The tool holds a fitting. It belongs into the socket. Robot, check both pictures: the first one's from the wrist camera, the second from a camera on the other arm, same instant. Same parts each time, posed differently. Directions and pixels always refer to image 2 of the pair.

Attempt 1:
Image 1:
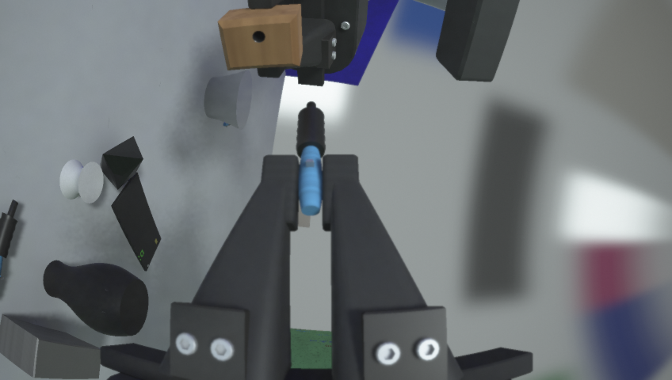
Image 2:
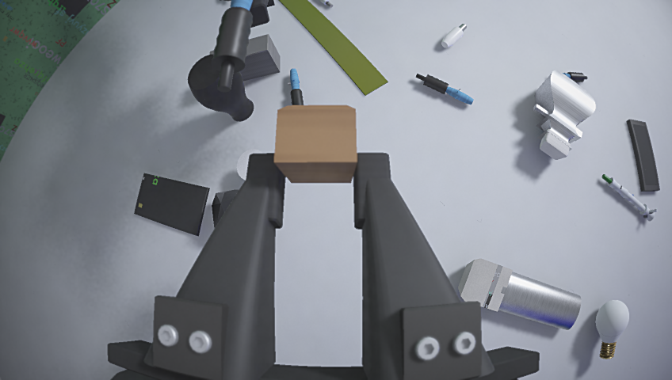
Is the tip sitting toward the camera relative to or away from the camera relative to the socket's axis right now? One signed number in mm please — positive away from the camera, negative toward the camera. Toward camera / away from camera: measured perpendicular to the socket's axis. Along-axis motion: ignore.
-10.6

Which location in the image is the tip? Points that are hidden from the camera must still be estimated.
[223, 89]

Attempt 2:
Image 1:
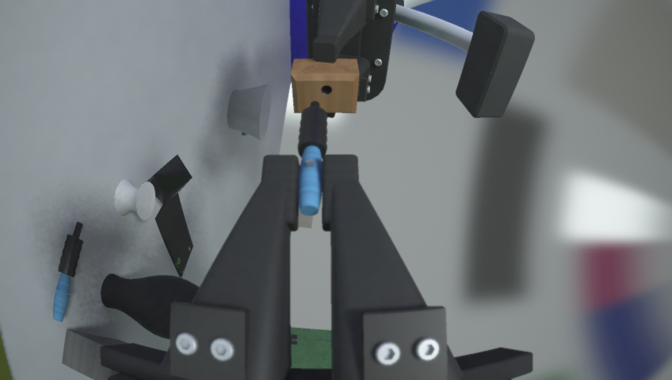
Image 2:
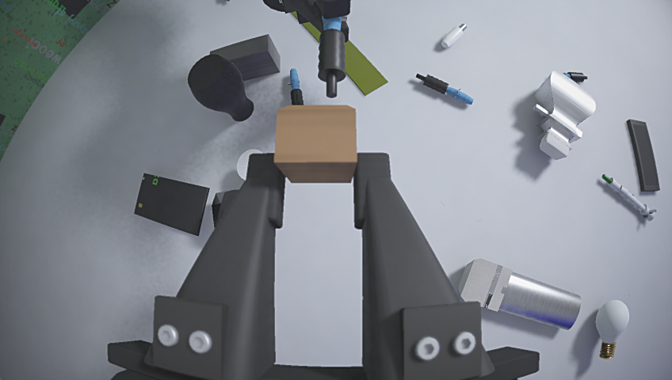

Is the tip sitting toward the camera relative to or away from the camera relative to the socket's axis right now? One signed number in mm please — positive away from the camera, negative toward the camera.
4.2

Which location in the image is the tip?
[331, 95]
